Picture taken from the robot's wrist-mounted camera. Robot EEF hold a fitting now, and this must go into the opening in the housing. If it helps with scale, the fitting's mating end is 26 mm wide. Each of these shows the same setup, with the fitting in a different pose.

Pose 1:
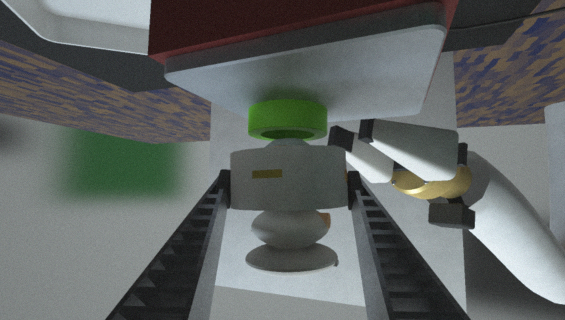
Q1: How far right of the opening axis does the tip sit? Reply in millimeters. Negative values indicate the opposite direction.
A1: 0

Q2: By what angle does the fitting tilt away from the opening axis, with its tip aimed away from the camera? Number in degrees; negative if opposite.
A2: -1
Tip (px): (287, 140)
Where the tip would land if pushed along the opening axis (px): (287, 132)
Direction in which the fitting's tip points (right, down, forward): [-0.03, -1.00, 0.09]
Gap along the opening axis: 4 mm

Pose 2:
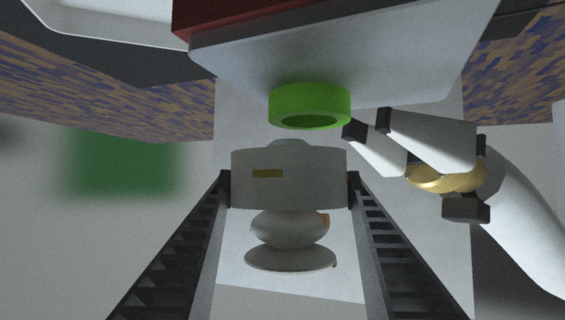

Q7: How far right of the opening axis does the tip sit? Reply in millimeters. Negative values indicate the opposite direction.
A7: -11

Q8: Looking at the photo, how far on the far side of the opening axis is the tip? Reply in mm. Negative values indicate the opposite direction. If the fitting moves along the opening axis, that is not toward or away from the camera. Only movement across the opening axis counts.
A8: -2

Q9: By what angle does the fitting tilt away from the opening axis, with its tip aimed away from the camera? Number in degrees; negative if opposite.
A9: -1
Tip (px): (288, 140)
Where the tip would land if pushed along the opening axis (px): (288, 120)
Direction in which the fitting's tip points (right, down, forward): [-0.01, -1.00, 0.09]
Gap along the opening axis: 10 mm

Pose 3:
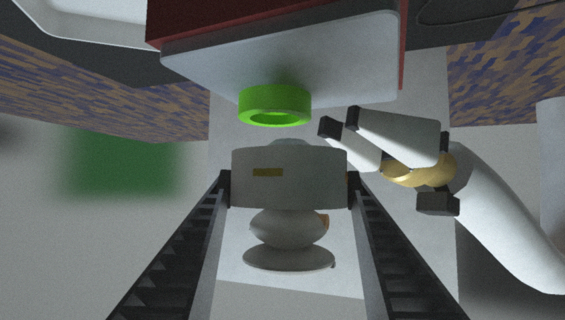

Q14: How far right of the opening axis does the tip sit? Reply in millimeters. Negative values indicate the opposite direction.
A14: 8

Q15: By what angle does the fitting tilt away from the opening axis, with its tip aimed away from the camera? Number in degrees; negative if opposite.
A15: 0
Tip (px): (289, 140)
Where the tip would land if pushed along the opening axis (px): (289, 110)
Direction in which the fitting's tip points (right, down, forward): [0.01, -0.99, 0.10]
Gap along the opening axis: 16 mm

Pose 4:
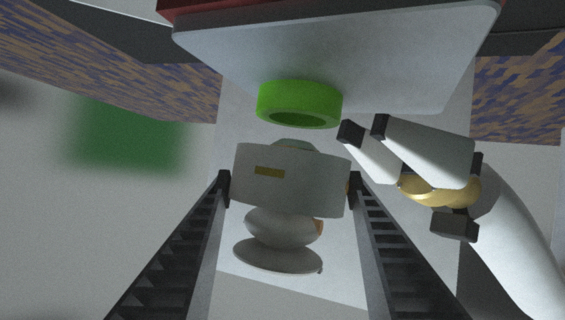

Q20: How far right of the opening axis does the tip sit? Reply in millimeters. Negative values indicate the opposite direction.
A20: 1

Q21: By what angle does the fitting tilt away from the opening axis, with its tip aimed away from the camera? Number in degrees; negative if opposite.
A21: -1
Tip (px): (296, 141)
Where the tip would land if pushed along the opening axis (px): (298, 121)
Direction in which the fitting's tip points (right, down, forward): [0.16, -0.99, 0.05]
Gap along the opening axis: 11 mm

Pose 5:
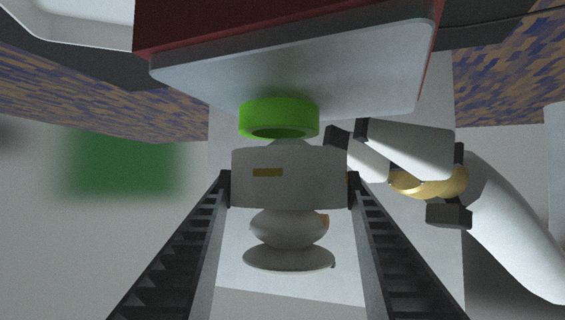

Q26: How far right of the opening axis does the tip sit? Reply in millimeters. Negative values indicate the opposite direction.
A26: 6

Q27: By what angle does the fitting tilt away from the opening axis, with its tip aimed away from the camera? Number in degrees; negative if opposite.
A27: 0
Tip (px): (289, 140)
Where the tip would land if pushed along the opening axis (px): (289, 132)
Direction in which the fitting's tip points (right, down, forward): [0.01, -0.99, 0.10]
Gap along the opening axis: 4 mm

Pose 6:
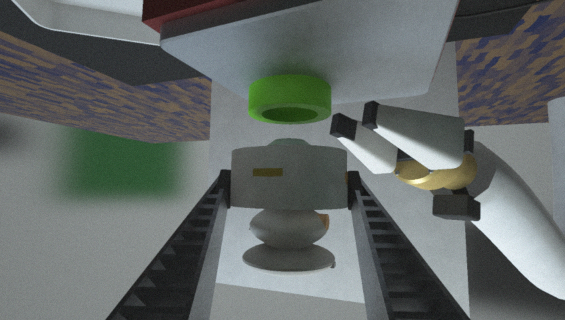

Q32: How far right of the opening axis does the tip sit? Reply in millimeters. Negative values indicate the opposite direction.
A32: 0

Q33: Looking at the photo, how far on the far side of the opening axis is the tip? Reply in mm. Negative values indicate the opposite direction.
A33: 0

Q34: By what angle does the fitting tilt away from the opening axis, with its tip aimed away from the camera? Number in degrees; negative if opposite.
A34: 0
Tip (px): (289, 140)
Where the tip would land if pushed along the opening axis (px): (289, 115)
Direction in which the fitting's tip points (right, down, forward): [0.01, -0.99, 0.10]
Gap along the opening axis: 14 mm
